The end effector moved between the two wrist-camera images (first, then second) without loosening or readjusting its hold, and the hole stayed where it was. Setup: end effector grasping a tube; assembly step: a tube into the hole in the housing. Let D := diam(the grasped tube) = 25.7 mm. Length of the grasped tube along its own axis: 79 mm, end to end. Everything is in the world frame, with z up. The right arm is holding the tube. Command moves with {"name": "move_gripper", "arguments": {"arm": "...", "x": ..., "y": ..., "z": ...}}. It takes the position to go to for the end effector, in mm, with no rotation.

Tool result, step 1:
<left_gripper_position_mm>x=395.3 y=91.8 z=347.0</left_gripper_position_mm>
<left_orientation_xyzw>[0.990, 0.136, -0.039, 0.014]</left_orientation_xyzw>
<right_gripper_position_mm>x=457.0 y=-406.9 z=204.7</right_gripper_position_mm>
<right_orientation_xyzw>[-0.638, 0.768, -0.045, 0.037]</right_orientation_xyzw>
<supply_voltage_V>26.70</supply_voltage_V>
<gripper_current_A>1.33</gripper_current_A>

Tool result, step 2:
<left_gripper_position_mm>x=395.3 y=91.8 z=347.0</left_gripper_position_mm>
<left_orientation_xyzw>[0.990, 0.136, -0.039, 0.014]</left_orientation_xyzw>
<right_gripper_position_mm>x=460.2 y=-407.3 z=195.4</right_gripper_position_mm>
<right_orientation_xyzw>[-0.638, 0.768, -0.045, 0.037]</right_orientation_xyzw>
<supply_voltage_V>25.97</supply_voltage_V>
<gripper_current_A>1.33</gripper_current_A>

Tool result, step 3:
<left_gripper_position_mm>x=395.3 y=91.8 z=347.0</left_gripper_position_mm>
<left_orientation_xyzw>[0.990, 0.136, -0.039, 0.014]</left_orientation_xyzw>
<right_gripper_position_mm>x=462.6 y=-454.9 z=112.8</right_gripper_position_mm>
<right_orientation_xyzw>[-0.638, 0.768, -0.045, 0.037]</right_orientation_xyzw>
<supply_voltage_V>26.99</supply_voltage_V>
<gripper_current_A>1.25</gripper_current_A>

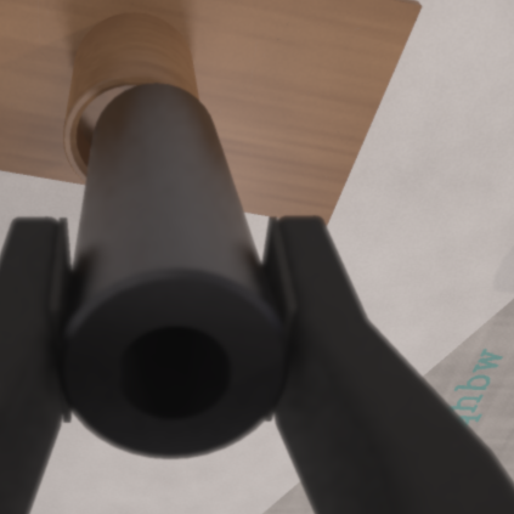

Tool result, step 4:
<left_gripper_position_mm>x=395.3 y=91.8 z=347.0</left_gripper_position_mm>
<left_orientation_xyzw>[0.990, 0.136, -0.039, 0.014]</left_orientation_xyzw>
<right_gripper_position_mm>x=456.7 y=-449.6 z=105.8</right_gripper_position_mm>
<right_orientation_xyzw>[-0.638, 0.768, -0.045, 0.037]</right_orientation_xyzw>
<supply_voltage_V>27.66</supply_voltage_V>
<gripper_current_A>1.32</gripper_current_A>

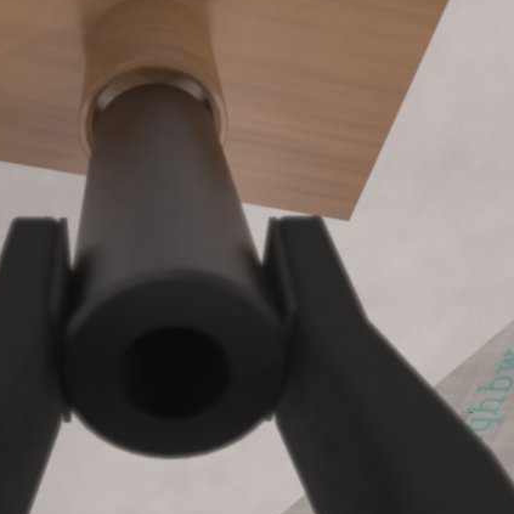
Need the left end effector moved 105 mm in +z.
{"name": "move_gripper", "arguments": {"arm": "left", "x": 395.3, "y": 91.8, "z": 452.0}}
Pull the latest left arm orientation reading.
[0.990, 0.136, -0.039, 0.014]
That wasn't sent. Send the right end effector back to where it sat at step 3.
{"name": "move_gripper", "arguments": {"arm": "right", "x": 462.6, "y": -454.9, "z": 112.8}}
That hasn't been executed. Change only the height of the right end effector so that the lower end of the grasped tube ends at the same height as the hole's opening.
{"name": "move_gripper", "arguments": {"arm": "right", "x": 456.7, "y": -449.6, "z": 99.5}}
